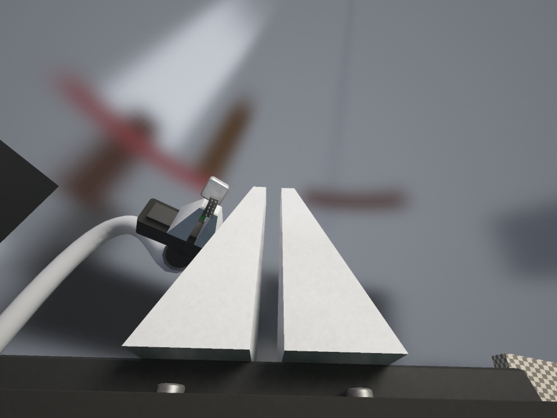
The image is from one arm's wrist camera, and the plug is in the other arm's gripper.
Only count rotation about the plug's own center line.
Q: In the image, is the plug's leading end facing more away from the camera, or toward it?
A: toward
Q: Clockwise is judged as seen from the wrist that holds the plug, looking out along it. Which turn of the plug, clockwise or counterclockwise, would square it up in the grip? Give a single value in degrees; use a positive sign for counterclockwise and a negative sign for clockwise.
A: 6
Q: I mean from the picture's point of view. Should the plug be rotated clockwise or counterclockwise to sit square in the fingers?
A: clockwise
